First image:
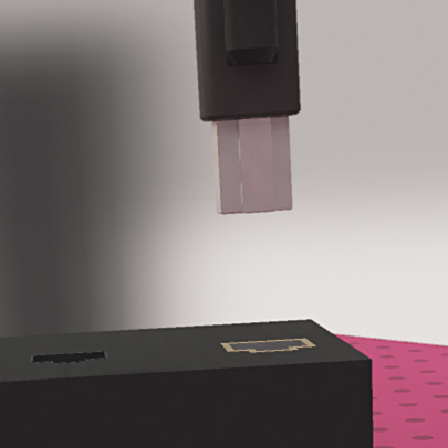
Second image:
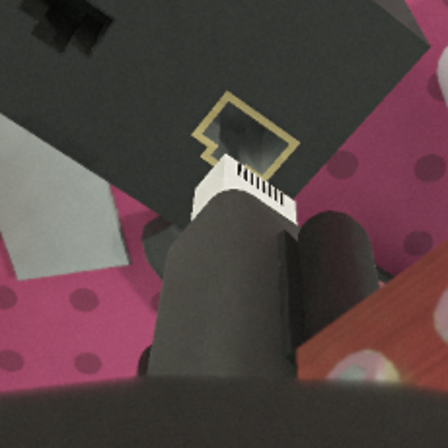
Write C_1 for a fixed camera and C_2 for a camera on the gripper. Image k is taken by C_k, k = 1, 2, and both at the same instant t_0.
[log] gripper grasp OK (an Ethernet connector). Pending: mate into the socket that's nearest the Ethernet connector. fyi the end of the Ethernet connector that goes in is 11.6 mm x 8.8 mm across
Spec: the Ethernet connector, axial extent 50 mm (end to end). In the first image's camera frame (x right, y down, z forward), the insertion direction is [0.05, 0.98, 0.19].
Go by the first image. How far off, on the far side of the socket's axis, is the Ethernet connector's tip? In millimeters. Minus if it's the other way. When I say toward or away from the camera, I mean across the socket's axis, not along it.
1.5
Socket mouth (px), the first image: (267, 345)
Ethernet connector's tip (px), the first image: (254, 211)
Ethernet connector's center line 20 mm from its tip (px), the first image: (248, 86)
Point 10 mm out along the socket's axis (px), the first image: (265, 285)
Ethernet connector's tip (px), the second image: (245, 194)
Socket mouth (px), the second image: (245, 138)
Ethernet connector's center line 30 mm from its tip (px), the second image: (242, 331)
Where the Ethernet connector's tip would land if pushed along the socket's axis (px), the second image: (246, 126)
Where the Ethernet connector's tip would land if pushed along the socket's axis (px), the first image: (258, 344)
